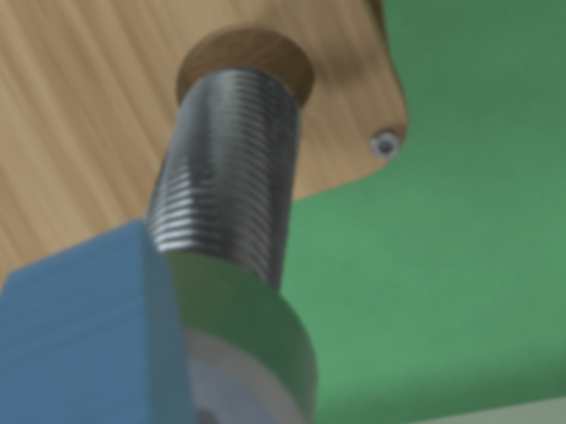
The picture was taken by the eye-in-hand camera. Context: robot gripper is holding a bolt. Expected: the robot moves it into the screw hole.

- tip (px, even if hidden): x=241, y=121
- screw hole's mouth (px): x=251, y=91
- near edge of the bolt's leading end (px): x=243, y=67
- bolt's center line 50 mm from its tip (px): x=209, y=257
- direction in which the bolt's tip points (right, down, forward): [0.12, -0.43, 0.89]
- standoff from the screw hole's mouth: 8.4 mm
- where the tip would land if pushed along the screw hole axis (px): x=241, y=94
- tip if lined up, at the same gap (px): x=251, y=117
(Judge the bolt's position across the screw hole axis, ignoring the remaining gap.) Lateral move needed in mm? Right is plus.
1.6 mm
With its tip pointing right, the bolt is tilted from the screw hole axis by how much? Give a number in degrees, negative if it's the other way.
4.2
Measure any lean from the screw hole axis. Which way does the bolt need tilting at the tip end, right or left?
Left
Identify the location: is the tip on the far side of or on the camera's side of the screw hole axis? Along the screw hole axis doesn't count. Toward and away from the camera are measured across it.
far side
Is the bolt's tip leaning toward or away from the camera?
It's leaning away from the camera.
